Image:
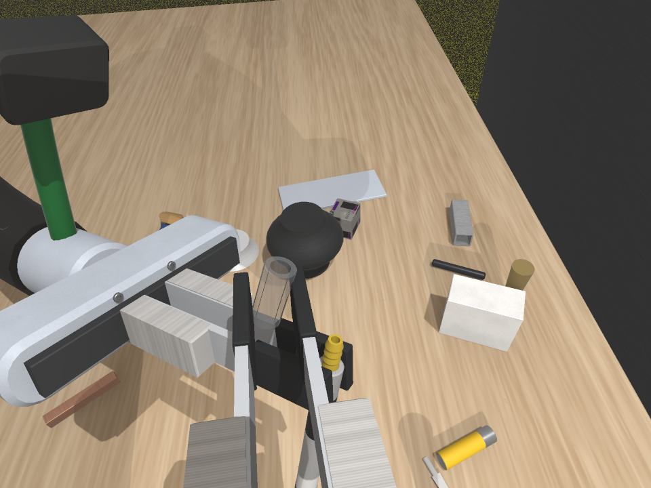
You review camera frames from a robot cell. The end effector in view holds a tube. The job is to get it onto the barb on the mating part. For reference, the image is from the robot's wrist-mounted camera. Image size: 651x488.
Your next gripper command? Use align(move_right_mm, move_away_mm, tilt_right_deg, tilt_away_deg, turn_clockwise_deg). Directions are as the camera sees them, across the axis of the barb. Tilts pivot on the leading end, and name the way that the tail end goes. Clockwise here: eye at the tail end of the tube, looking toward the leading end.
align(28.8, -5.4, -9, 1, 0)
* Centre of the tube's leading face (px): (265, 318)
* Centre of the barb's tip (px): (335, 339)
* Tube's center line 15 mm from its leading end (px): (273, 291)
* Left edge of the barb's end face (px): (328, 338)
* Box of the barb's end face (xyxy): [328, 334, 342, 345]
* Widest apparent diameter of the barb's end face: 15 px
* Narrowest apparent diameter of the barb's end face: 11 px
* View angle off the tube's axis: 45°
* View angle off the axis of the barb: 45°
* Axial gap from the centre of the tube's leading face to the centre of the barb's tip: 1.3 mm
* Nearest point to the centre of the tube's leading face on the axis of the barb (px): (335, 337)
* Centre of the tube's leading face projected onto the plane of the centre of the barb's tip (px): (265, 320)
